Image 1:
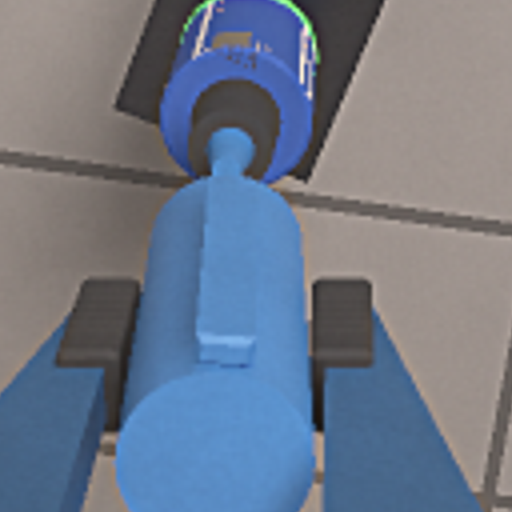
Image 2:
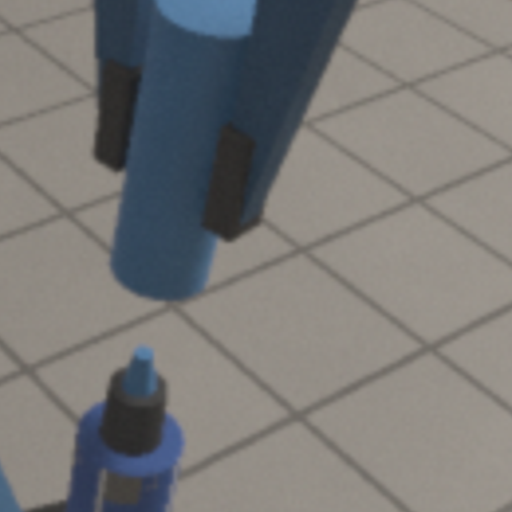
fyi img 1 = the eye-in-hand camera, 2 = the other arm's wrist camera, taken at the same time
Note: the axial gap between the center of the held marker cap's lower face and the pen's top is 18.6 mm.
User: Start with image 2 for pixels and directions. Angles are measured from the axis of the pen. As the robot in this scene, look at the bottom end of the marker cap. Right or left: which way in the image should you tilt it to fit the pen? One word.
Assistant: right
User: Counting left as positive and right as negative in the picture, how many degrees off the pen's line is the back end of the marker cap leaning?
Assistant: -2°
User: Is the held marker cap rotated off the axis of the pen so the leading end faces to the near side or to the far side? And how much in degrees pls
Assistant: 2 deg to the far side
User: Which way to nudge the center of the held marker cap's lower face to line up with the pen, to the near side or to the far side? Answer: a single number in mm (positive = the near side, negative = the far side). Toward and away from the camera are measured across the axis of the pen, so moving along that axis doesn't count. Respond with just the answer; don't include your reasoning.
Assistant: -2
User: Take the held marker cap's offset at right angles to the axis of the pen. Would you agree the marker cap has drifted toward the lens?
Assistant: Yes
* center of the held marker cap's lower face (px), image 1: (226, 245)
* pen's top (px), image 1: (226, 171)
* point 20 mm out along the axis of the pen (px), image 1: (213, 237)
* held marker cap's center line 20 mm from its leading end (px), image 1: (222, 328)
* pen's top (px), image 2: (144, 352)
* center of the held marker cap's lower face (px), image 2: (158, 269)
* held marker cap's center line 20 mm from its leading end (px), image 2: (181, 162)
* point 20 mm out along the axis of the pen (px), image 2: (160, 254)
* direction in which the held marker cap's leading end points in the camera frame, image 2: [-0.08, 0.75, 0.65]
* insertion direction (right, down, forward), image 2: [-0.06, 0.78, 0.63]
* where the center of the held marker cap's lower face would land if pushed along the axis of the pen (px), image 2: (143, 360)
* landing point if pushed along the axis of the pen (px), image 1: (236, 183)
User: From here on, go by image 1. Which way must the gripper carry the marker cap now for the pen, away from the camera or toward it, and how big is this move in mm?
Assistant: Toward the camera, 1 mm.
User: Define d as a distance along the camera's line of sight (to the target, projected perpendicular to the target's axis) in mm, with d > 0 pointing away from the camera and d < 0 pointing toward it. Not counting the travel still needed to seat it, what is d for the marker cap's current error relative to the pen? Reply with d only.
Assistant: 1
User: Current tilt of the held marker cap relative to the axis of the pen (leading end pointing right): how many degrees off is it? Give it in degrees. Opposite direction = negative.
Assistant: -2
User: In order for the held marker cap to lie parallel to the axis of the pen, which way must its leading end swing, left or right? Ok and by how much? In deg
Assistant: 2 deg right
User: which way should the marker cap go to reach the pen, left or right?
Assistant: left
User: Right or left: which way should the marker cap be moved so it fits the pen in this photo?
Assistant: left
